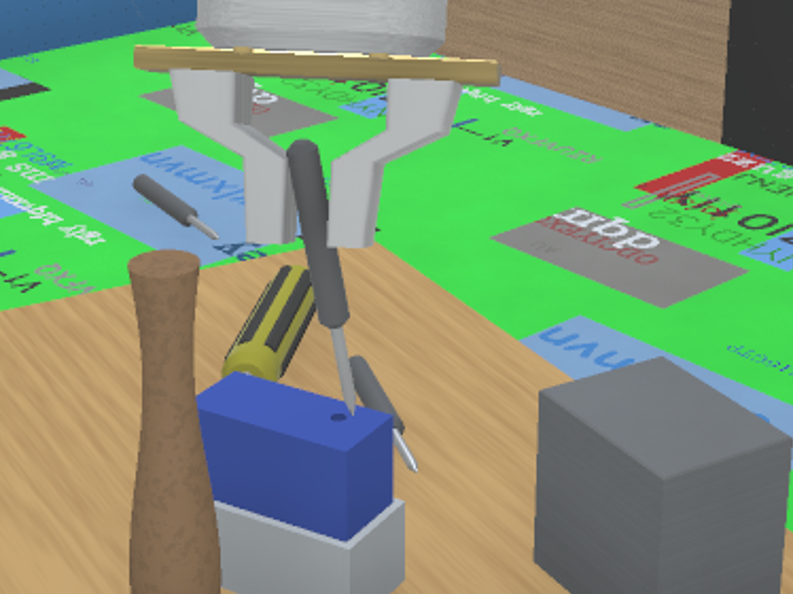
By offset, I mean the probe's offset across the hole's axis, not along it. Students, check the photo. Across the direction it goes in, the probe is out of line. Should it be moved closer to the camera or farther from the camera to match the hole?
Farther
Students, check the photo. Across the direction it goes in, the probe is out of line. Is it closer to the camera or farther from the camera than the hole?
Closer
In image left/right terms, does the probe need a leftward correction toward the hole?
Yes
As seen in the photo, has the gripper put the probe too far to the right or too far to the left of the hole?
It has put it too far to the right.
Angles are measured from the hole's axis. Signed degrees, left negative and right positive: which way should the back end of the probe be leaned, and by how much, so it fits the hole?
+10°
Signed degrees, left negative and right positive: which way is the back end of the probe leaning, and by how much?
-10°
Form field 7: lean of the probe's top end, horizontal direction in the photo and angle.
Left, 10°
